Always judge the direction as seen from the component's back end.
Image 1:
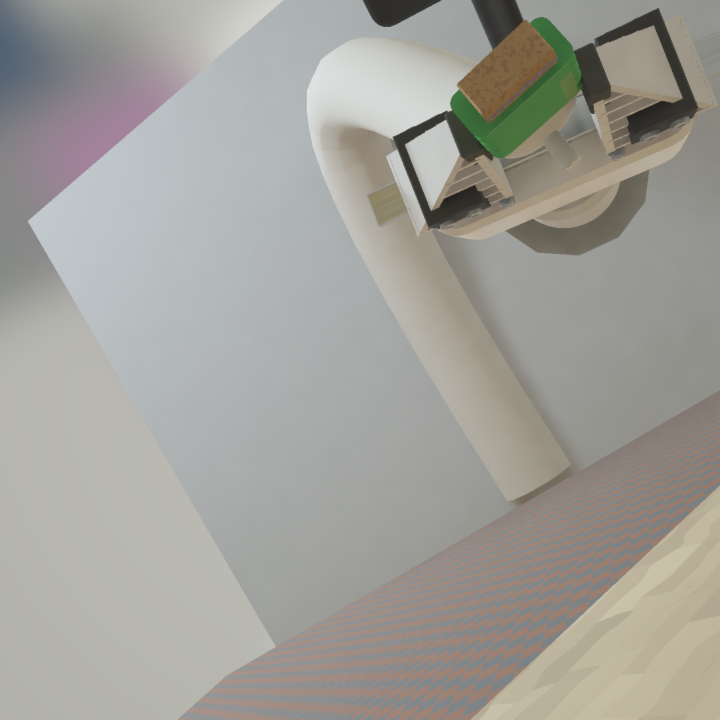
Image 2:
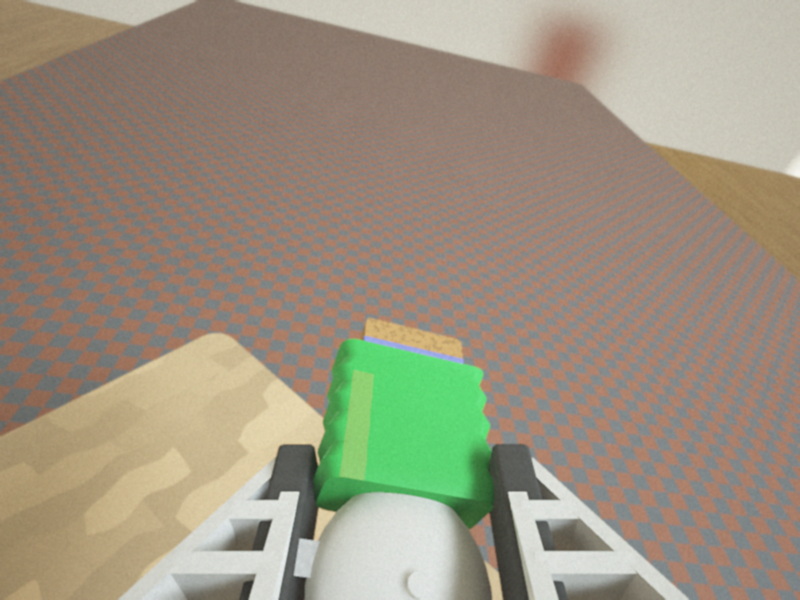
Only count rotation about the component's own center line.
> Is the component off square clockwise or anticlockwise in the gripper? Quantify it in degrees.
18° clockwise
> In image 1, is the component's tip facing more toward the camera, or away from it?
toward
